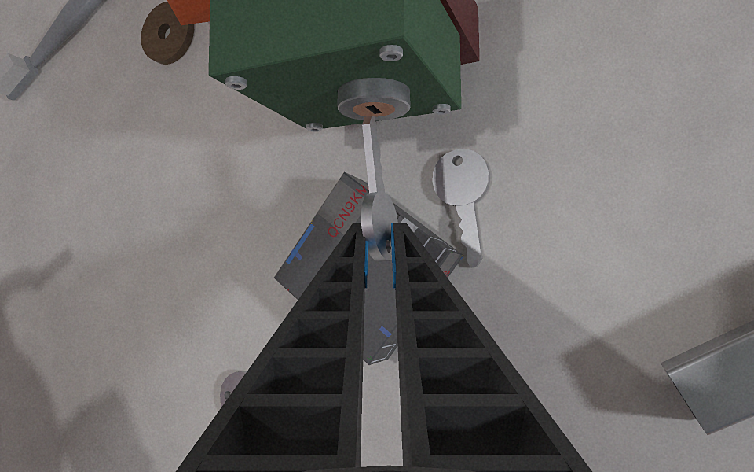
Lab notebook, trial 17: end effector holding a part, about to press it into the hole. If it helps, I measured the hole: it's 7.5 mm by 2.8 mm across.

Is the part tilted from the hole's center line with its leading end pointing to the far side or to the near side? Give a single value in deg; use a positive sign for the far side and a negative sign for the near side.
-3
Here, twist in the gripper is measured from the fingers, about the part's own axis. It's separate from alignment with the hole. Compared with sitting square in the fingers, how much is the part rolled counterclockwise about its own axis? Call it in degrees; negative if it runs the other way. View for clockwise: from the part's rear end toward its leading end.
+23
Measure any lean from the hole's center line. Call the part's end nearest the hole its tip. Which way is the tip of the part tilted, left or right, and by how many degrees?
Left, 6 degrees
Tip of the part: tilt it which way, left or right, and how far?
6° to the right
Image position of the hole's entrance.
[373, 109]
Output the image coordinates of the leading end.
[369, 116]
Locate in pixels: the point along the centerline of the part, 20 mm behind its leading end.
[376, 180]
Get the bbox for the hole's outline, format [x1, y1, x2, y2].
[364, 105, 382, 113]
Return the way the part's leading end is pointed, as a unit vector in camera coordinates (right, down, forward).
[-0.10, -0.99, 0.04]
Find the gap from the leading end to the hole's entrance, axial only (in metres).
0.0019
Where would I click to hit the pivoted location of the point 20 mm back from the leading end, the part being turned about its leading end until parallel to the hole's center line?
[369, 180]
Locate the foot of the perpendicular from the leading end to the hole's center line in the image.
[373, 115]
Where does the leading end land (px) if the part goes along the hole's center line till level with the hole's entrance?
[369, 110]
